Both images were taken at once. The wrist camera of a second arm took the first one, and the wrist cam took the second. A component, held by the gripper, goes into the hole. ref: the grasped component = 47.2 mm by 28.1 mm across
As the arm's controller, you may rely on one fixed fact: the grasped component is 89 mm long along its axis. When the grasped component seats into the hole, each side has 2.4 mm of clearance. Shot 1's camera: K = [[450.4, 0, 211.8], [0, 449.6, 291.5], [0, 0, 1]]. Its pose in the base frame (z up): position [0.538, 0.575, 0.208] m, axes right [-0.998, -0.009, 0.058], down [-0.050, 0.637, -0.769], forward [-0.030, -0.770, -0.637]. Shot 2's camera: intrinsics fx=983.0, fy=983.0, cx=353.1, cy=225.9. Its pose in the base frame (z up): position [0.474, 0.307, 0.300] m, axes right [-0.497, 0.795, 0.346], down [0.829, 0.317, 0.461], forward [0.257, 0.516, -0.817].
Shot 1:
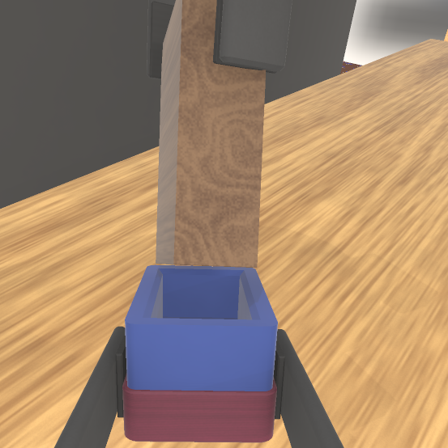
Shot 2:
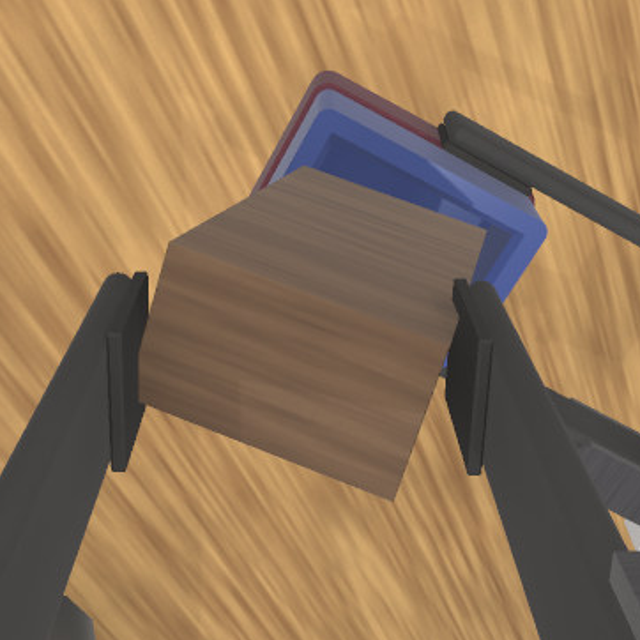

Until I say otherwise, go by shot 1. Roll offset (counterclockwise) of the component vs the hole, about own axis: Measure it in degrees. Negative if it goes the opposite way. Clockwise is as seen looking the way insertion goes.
12
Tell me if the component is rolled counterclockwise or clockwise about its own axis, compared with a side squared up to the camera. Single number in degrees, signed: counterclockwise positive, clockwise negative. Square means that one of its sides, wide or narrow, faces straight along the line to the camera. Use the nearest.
13
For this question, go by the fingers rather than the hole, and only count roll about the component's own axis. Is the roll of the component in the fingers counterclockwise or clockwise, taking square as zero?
clockwise
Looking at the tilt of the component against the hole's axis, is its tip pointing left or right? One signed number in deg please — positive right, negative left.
-1
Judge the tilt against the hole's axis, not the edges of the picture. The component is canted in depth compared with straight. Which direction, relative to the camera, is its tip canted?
Toward the camera
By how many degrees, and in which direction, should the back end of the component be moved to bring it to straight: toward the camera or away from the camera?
15°, toward the camera
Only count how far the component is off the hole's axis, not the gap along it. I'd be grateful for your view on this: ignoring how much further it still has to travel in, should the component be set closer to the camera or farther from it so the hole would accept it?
closer
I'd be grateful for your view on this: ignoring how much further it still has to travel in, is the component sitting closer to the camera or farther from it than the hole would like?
farther
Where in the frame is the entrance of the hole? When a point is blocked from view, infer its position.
(201, 290)
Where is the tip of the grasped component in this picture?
(200, 265)
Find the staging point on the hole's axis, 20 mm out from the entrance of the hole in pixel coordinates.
(202, 237)
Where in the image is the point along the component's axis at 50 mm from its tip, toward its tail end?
(205, 129)
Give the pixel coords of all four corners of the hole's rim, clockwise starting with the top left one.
(162, 269), (240, 271), (253, 317), (149, 315)
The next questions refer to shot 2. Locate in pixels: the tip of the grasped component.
(376, 250)
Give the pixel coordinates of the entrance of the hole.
(393, 245)
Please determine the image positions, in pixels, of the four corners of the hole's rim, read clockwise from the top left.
(334, 142), (514, 238), (447, 340), (272, 253)
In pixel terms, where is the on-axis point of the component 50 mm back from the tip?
(333, 306)
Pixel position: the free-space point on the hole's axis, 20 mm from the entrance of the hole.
(399, 276)
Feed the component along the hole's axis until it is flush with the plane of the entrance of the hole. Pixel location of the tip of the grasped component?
(375, 238)
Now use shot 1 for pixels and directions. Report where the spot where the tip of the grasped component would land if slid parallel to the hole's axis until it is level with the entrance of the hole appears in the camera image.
(200, 285)
